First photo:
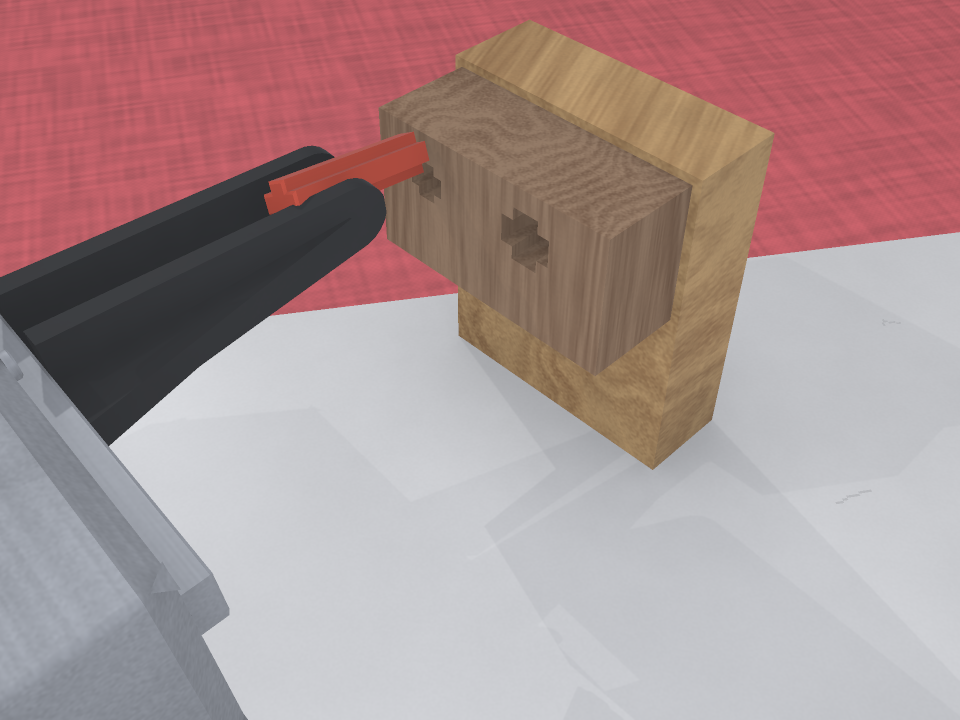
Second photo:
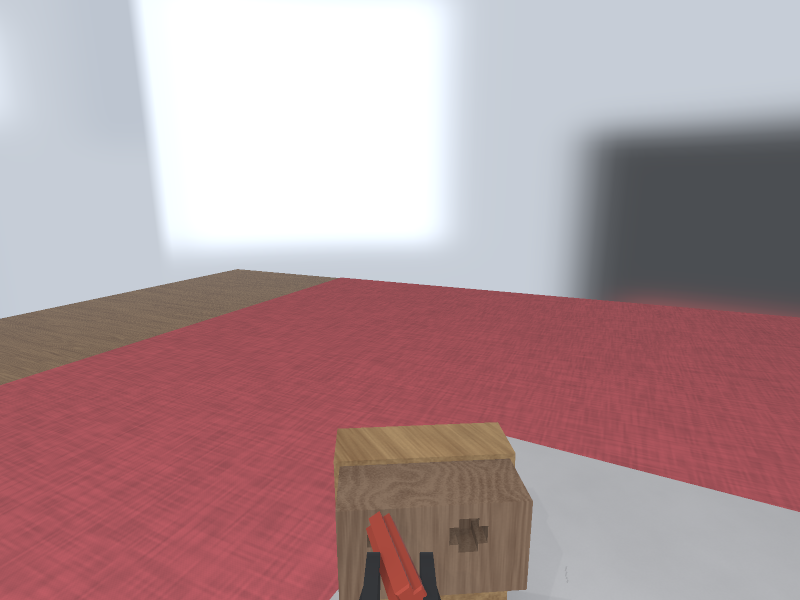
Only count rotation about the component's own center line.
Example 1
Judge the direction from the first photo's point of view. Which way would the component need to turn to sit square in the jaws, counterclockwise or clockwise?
clockwise
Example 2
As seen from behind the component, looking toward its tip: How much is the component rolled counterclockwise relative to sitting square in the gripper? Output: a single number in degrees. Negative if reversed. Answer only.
+29
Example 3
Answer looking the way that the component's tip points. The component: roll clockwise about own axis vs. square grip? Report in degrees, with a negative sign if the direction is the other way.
-29
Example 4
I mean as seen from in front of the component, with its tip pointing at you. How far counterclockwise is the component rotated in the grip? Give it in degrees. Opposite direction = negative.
-29
